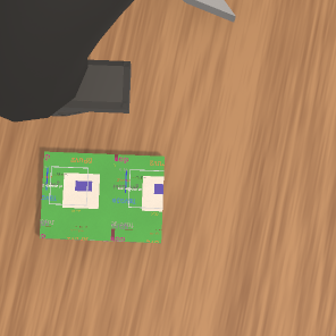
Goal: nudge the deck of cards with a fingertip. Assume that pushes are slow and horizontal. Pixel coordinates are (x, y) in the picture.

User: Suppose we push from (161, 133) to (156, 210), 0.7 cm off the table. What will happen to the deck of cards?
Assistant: It slides, and turns clockwise by about 35° (seen from above).

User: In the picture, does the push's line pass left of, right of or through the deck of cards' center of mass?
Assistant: Right of it

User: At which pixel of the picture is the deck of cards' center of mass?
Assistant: (103, 197)

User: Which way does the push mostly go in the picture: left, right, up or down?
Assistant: down
